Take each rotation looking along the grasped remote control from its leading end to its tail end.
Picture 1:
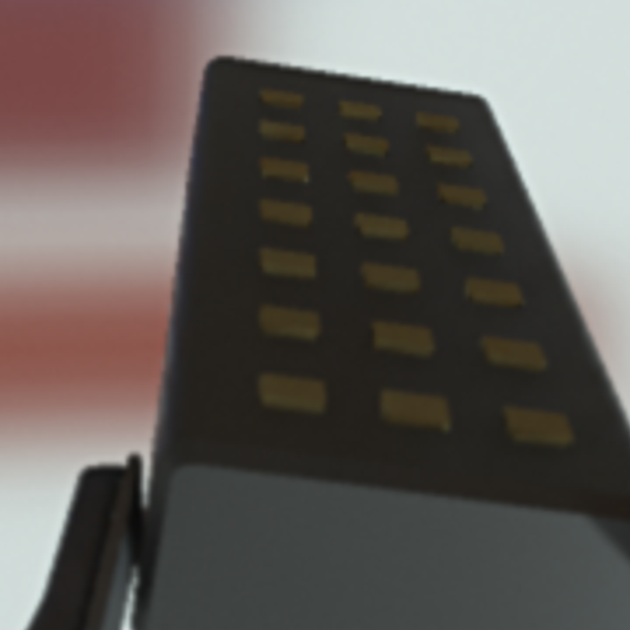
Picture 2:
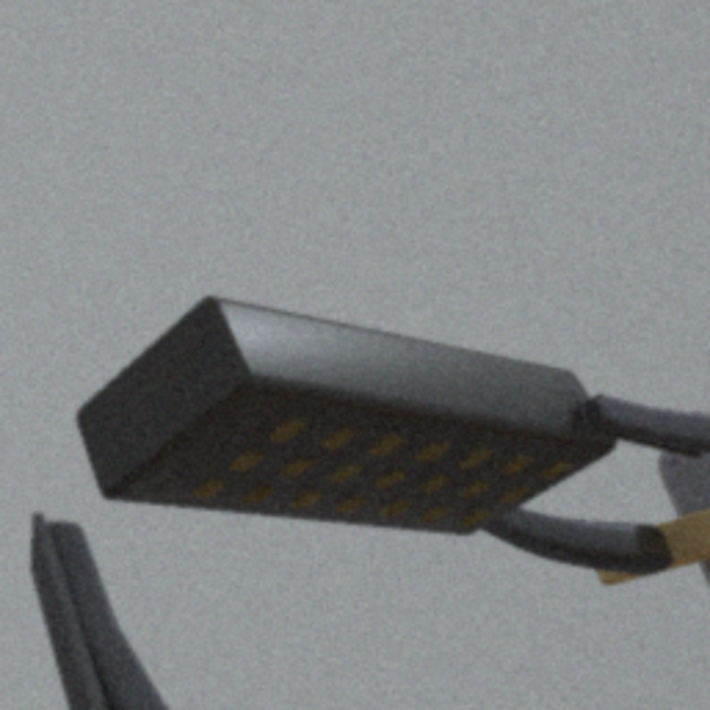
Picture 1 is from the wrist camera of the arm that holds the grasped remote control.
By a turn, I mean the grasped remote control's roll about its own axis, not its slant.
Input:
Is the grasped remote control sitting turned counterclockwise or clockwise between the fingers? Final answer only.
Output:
counterclockwise

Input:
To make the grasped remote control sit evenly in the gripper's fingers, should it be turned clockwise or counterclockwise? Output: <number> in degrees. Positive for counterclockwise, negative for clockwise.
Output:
-9.9
